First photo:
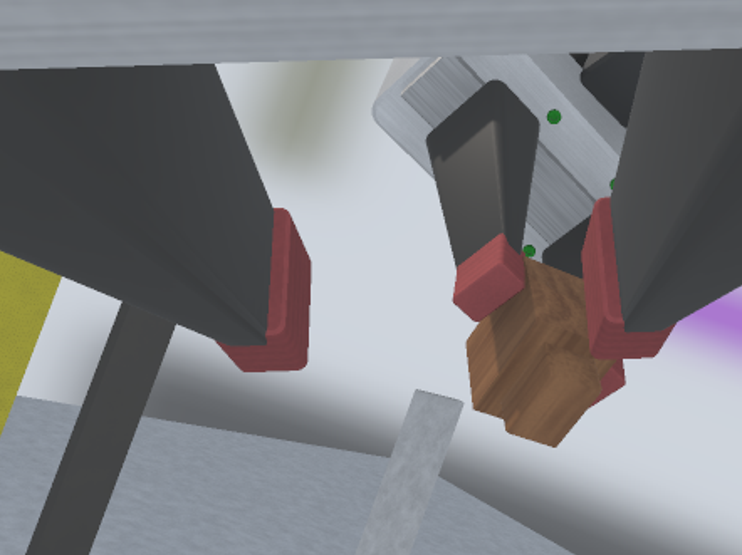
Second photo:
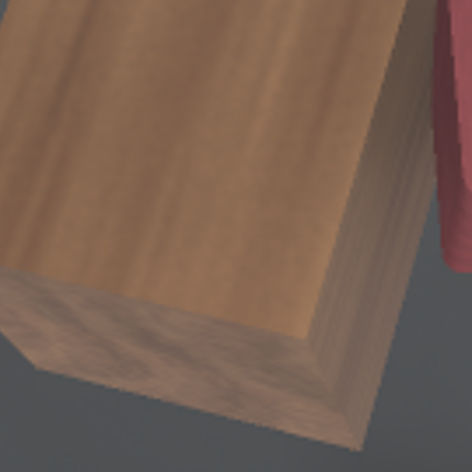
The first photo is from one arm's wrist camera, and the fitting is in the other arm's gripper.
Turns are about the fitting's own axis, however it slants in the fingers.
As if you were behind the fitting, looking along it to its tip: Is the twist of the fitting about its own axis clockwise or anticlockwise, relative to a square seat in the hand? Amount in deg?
Clockwise, 19°
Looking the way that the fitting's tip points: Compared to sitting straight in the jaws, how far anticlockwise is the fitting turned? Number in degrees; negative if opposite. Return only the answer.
-19
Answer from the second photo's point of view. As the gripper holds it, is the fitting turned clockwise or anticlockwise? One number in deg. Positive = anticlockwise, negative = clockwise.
-19
